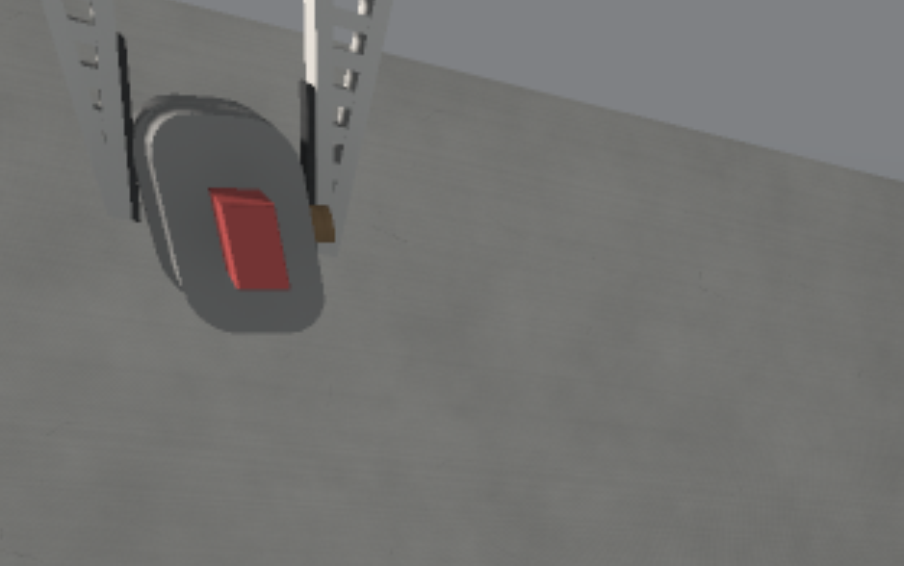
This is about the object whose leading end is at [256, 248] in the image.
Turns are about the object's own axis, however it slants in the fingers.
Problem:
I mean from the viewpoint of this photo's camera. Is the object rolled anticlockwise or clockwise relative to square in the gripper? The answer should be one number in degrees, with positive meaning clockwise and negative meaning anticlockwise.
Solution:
-9.1
